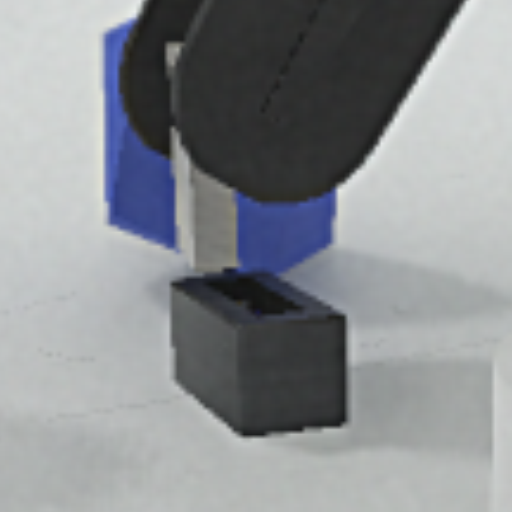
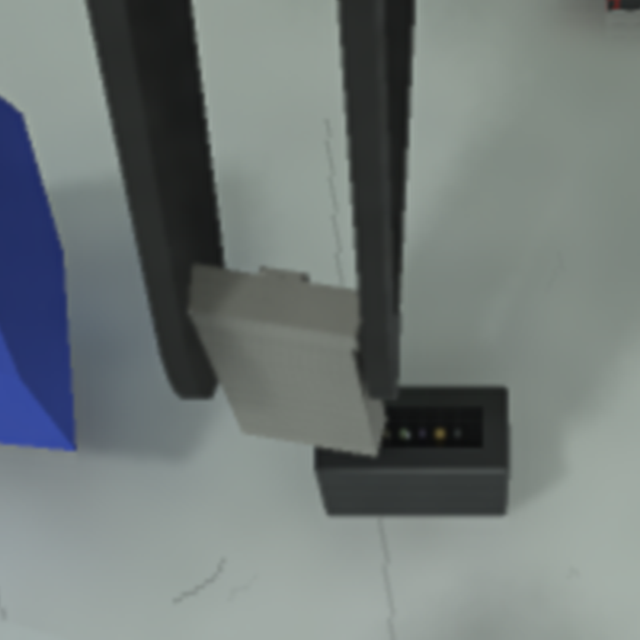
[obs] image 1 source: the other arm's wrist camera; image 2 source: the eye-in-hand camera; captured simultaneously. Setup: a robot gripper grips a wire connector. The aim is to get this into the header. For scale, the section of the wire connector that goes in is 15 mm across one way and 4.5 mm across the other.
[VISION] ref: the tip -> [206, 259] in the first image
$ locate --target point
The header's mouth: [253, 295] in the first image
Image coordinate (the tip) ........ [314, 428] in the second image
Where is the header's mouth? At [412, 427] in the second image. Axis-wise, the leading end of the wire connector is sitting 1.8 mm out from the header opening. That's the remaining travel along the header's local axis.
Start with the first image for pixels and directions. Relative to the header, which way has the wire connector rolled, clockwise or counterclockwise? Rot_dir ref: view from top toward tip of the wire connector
clockwise

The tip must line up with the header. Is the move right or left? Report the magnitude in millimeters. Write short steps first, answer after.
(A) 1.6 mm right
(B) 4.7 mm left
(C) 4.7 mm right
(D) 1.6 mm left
Tip at [206, 259], header at [253, 295]
Gap along the axis ≈ 1.8 mm
Pushed straight in, it lands at [207, 275]
Its miss has a component of 45.7 px left
Scale that way ≈ 9.68 px/mm
Offset = 45.7 / 9.68 = 4.7 mm
Answer: C

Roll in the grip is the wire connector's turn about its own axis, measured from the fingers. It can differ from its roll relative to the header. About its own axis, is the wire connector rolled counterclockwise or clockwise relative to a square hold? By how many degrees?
12° clockwise

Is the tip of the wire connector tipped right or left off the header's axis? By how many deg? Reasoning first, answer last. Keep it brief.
Tip at [206, 259]
10 mm back along its center line: [202, 167]
If it were straight, that would be at [203, 167]
The difference has a component of 1.1 px left
At about 9.53 px/mm, that's 1.1 / 9.53 = 0.1 mm
Its top leans asin(0.1 / 10) = 1° that way, so its tip points right
Answer: 1° right

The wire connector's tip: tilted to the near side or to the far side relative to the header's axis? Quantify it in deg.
2° to the near side

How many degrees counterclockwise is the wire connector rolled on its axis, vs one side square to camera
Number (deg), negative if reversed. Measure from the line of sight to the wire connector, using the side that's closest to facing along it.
7

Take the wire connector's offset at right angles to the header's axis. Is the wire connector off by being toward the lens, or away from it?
Away from the lens, 9.5 mm.

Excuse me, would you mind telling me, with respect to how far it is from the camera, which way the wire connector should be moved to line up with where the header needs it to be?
Nearer the camera
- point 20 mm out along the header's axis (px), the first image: [248, 101]
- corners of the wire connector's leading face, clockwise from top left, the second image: [253, 399], [385, 421], [376, 457], [242, 434]
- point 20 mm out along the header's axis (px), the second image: [401, 319]
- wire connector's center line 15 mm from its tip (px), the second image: [289, 349]
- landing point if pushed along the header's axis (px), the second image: [316, 436]

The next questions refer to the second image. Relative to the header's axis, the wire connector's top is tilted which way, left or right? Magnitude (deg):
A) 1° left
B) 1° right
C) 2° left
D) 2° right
C

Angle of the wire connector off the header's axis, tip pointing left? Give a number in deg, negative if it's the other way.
-2
